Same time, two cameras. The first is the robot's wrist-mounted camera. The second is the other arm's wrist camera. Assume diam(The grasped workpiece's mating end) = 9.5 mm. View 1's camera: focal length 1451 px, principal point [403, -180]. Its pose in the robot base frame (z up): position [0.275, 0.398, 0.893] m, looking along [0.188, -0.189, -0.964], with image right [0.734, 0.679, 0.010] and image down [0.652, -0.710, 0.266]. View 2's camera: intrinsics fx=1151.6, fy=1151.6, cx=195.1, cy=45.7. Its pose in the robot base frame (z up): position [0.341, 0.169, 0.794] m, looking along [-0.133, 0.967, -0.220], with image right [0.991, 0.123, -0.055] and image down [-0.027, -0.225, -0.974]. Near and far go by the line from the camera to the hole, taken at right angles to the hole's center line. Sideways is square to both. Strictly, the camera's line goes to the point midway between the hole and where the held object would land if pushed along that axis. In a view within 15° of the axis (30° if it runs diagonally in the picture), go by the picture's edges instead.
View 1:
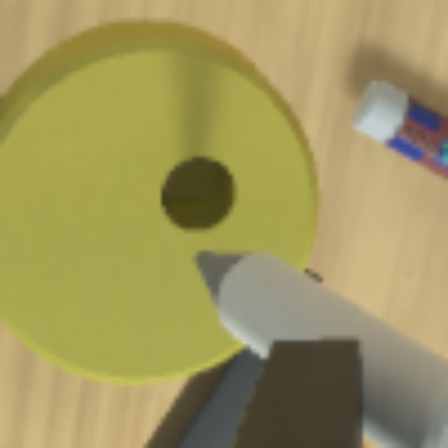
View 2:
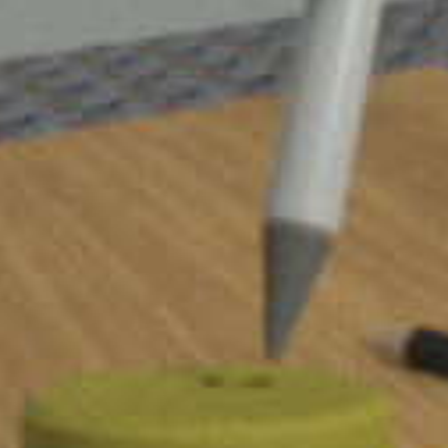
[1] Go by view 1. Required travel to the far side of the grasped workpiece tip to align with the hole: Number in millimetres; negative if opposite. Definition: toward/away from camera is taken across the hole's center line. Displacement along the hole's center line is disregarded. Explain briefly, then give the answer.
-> View 1: tip at [201, 258], hole at [198, 194]
View 2: tip at [271, 361], hole at [237, 382]
Let g be the gap along the axis, d the offset away from view 1's camera, and s the offset to the right in view 1
s ≈ -2.7 mm
In view 1 it looks 7.8 mm out along the axis: 0.27 g + 0.96 d + 0.02 s = 7.8
In view 2 it looks 2.6 mm out along the axis: 0.99 g - 0.09 d + 0.13 s = 2.6
Solving: g = 3.6 mm, d = 7.2 mm
Final answer: -7.2
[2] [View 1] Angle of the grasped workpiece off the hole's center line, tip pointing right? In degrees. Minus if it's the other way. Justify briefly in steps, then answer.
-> Tip at [201, 258]
50 mm back along its center line: [388, 385]
If it were straight, that would be at [256, 409]
The difference has a component of 132.9 px right
At about 10.12 px/mm, that's 132.9 / 10.12 = 13.1 mm
Its rear end leans asin(13.1 / 50) = 15° that way, so its tip points left
Final answer: -15
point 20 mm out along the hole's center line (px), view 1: [216, 236]
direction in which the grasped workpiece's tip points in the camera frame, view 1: [-0.50, 0.00, 0.86]
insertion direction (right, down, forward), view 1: [-0.24, -0.01, 0.97]
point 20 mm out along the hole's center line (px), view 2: [235, 229]
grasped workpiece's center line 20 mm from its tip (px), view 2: [302, 207]
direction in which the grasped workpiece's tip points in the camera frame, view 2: [-0.22, 0.94, -0.28]
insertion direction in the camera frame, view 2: [0.01, 0.99, -0.13]
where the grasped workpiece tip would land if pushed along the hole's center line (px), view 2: [272, 390]
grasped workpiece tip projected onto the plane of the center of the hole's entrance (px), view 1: [198, 250]
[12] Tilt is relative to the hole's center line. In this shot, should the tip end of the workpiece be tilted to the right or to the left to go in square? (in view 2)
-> It should be tilted to the right.
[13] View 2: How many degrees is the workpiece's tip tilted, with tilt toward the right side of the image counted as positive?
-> -13°
